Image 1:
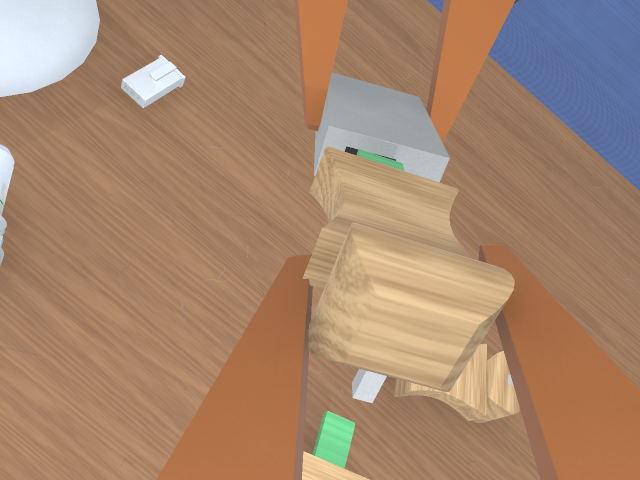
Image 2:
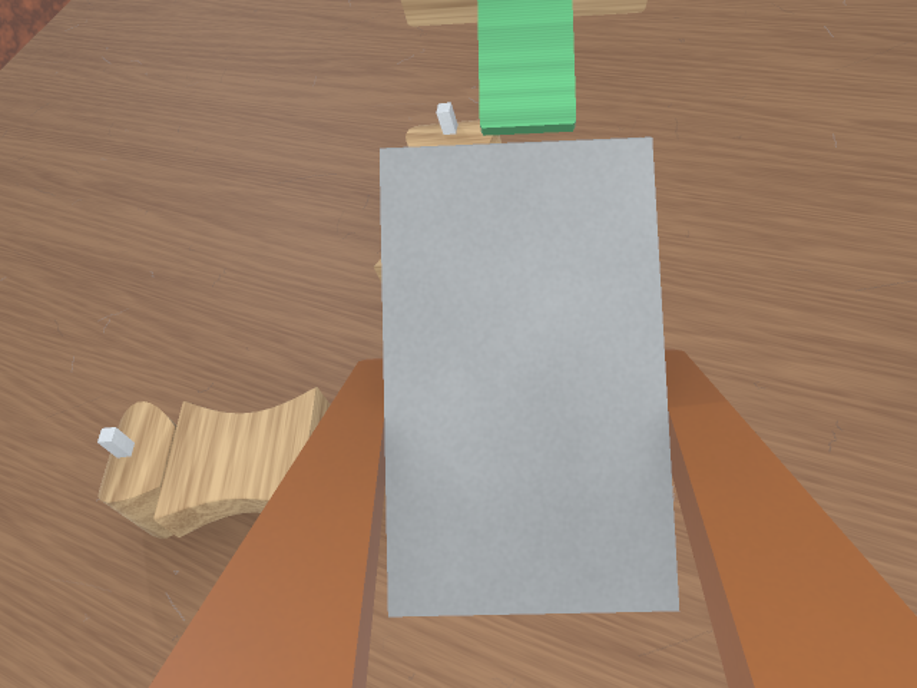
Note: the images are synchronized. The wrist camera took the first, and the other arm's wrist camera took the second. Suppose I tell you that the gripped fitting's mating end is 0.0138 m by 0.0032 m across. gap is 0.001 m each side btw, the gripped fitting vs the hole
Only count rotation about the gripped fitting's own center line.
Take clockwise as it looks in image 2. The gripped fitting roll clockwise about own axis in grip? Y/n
no

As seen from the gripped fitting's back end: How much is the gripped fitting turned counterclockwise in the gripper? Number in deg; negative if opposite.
-24
